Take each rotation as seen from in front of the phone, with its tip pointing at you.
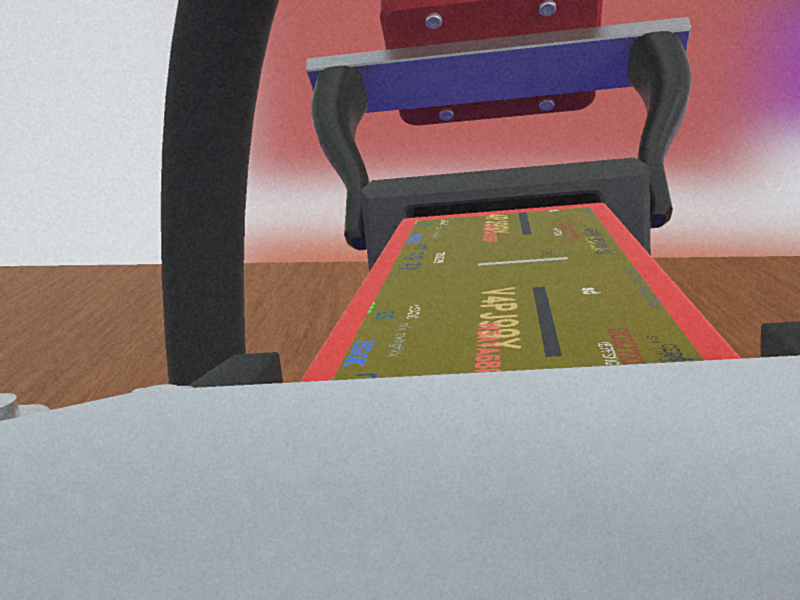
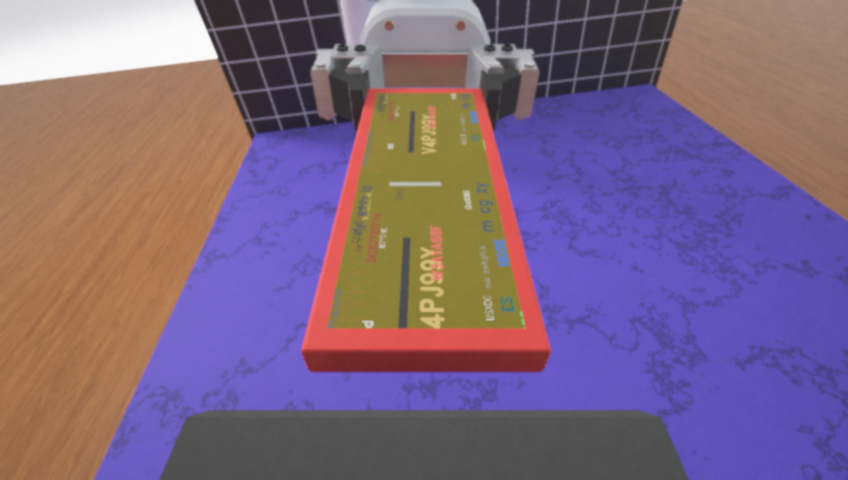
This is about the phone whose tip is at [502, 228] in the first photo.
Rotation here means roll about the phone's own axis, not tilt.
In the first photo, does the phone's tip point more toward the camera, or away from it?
Away
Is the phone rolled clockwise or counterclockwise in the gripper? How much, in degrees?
0°
